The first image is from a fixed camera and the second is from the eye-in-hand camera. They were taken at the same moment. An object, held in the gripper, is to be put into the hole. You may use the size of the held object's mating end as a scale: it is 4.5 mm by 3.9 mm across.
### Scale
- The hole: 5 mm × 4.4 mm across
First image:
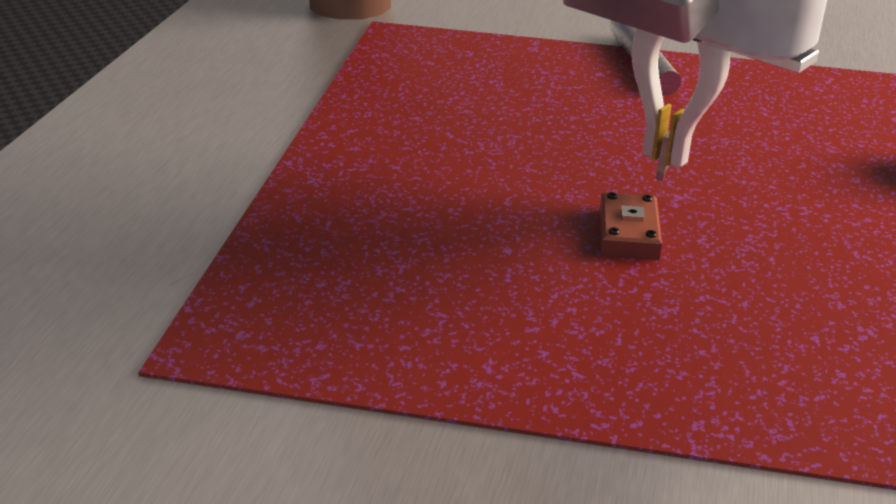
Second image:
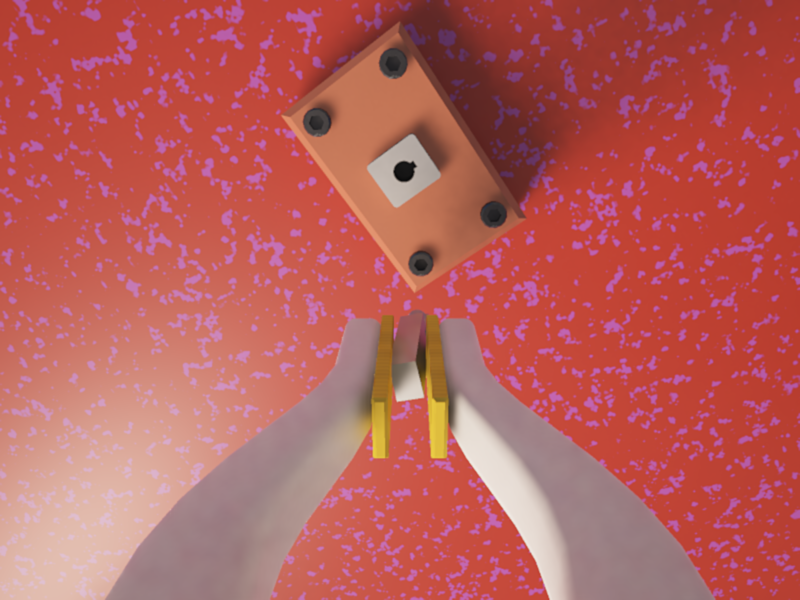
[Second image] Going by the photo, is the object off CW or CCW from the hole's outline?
It's off 23° CW.
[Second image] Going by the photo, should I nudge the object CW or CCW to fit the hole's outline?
Nudge it 23° CCW.
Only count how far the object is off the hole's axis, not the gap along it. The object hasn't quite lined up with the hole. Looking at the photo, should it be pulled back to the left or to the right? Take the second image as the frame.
It should be pulled back to the left.
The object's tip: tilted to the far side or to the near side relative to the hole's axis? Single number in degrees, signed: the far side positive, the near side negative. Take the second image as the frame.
0
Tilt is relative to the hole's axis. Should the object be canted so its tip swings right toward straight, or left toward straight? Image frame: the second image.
Left
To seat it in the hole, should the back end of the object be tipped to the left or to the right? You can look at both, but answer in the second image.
right
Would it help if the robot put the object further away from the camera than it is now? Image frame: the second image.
No
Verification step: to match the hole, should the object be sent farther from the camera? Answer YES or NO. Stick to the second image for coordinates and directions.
NO
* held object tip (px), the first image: [659, 179]
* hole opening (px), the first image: [633, 211]
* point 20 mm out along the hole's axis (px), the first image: [637, 177]
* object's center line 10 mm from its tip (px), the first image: [663, 164]
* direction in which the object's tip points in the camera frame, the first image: [-0.09, 0.80, 0.59]
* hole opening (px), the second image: [403, 171]
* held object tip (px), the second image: [417, 316]
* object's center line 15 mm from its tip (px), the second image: [412, 347]
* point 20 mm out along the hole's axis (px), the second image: [402, 188]
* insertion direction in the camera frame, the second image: [0.00, -0.35, 0.94]
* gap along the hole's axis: 0.006 m
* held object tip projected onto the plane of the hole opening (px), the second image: [417, 306]
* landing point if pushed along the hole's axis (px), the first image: [658, 188]
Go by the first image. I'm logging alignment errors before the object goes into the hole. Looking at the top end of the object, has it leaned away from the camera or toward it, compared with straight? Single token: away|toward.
toward
